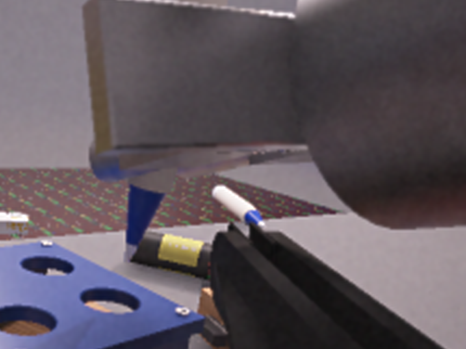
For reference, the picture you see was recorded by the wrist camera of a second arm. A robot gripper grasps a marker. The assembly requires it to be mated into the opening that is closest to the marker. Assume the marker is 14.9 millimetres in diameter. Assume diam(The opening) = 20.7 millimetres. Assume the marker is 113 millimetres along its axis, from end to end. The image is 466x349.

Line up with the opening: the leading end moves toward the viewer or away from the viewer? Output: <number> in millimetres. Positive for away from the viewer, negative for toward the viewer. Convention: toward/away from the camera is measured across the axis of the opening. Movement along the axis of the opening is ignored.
-1
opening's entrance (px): (110, 299)
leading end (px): (126, 261)
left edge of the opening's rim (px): (80, 295)
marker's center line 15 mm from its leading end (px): (138, 219)
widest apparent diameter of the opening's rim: 60 px
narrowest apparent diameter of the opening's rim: 23 px
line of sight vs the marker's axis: 72 degrees
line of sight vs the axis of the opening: 68 degrees
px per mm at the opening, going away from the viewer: 1.1
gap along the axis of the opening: 14 mm
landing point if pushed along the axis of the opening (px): (121, 300)
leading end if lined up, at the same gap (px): (115, 260)
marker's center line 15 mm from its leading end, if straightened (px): (133, 218)
